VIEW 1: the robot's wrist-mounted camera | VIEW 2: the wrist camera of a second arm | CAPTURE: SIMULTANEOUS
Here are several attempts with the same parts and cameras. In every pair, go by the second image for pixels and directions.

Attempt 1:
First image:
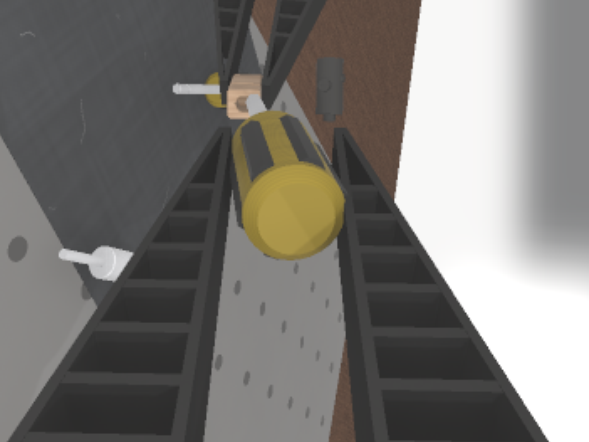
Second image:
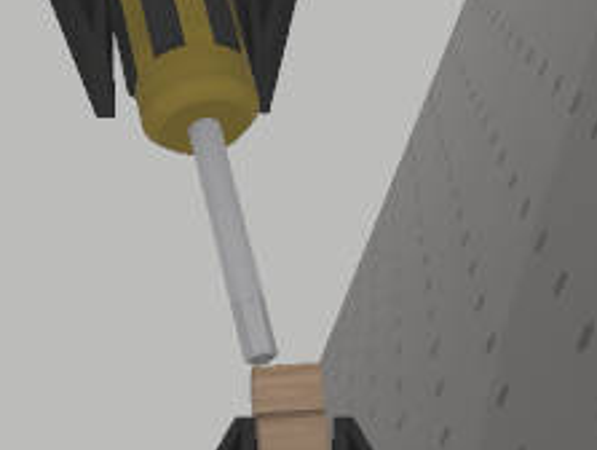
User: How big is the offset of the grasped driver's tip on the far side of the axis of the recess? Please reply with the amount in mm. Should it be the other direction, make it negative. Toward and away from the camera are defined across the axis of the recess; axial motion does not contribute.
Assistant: -2.3
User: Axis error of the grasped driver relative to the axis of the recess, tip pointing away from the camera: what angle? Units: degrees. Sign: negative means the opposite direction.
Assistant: 0.7
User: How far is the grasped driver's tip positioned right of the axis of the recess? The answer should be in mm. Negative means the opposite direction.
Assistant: -3.6
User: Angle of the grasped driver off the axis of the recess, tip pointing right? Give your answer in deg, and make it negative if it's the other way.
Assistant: 8.2
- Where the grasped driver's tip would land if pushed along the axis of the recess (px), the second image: (263, 373)

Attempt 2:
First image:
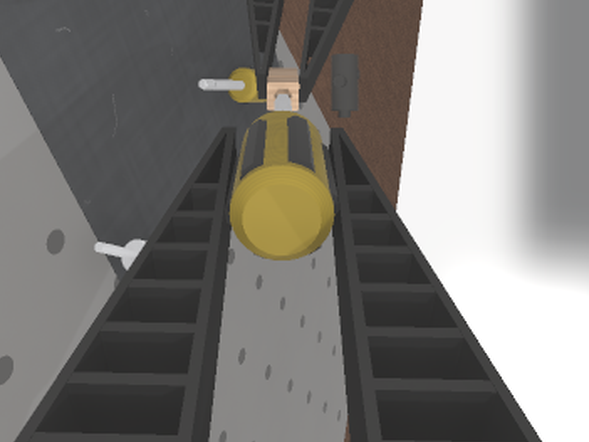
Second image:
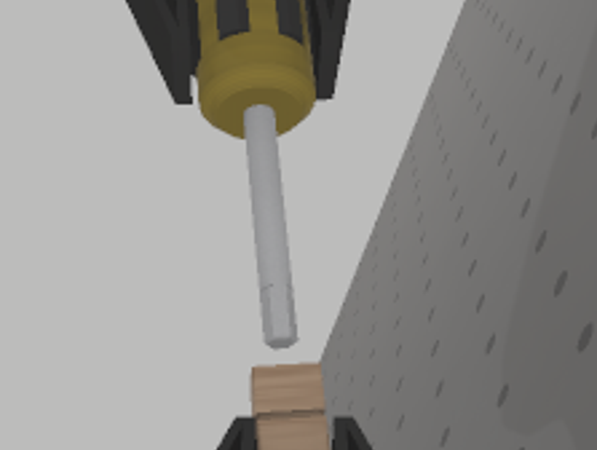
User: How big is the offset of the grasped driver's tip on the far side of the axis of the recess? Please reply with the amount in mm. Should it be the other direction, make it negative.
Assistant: 0.0
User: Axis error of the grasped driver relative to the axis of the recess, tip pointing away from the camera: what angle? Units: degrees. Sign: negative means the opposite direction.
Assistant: 0.0
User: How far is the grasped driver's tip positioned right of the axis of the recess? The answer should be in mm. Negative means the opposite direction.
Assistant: 0.0
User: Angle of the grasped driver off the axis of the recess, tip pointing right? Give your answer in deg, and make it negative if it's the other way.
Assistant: 0.0
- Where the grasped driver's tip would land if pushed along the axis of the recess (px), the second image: (284, 376)
